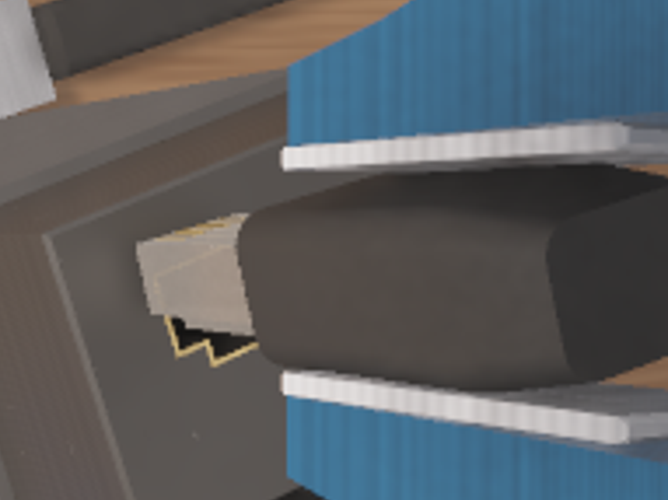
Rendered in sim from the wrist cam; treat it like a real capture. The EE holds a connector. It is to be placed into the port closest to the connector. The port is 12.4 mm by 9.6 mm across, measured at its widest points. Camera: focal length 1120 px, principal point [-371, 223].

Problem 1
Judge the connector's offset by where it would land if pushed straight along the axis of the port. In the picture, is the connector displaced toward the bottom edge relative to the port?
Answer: No

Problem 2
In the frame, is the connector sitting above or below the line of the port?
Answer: Above

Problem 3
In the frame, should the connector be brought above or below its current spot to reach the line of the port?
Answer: Below

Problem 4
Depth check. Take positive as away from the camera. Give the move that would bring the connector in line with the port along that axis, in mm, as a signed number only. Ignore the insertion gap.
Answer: +4

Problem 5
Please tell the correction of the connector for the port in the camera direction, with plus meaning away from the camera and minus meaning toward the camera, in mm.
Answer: +4 mm

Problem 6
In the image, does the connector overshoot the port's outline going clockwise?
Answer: Yes.
